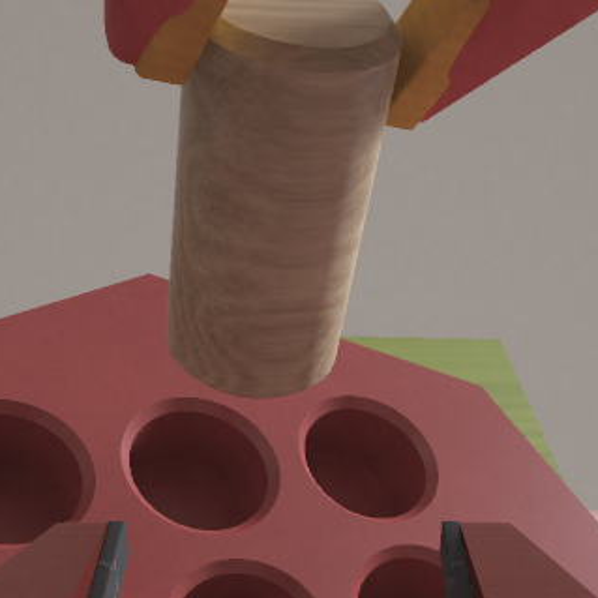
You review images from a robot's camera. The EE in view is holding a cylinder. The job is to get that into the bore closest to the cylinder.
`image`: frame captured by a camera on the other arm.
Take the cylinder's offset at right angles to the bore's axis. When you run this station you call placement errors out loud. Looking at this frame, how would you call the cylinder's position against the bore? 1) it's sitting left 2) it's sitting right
1
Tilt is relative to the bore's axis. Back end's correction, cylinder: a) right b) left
a
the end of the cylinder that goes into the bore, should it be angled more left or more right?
left
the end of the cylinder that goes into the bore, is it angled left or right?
right
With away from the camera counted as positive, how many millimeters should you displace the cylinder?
4.9 mm
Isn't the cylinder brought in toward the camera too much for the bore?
Yes
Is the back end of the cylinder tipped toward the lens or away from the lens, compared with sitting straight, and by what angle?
Away from the lens, 6°
